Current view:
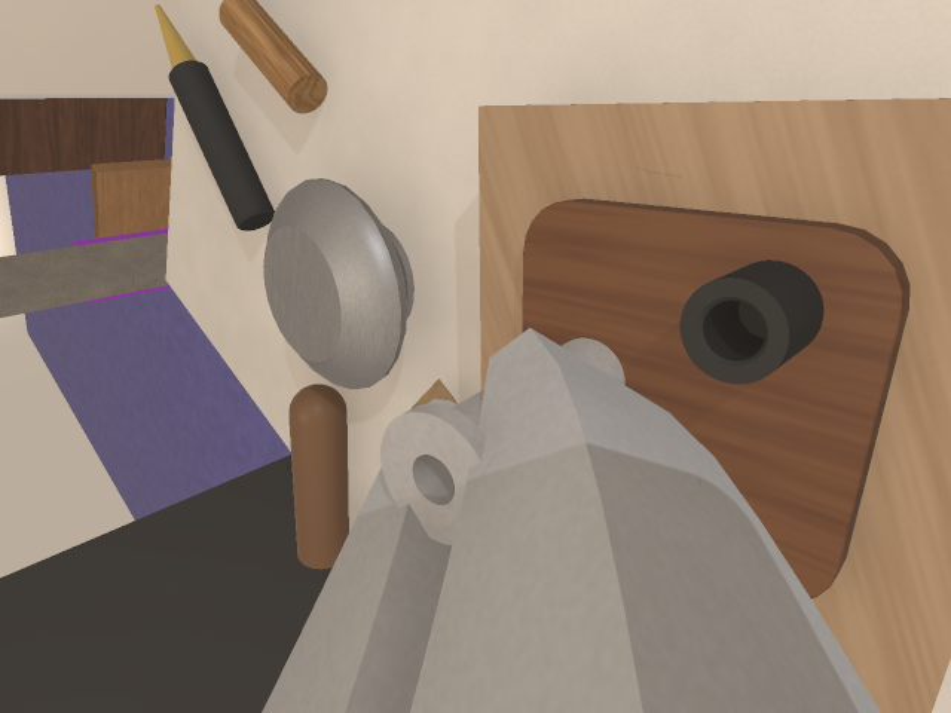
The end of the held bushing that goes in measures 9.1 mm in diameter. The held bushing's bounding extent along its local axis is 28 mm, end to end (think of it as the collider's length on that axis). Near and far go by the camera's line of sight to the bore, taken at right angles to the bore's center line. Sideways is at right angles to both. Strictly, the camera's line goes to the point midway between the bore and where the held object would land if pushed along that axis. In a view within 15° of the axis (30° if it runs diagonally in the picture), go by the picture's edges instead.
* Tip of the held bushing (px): (588, 375)
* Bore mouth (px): (731, 332)
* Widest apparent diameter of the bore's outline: 64 px
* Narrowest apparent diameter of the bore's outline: 59 px
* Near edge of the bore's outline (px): (758, 317)
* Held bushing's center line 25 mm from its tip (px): (455, 465)
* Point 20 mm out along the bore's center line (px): (668, 369)
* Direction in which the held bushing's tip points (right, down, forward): [0.60, -0.30, 0.74]
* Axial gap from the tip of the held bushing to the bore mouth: 36.4 mm
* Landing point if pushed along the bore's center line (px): (722, 306)

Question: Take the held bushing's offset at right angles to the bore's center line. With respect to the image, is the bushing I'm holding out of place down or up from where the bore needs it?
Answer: up

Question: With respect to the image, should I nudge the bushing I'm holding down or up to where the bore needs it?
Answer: down

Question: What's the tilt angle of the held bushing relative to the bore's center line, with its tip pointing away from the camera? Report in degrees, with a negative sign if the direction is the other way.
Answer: 5.3

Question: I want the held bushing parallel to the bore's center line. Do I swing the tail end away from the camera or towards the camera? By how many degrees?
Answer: Away, 5.3 degrees

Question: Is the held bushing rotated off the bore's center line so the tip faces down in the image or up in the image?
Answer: Up
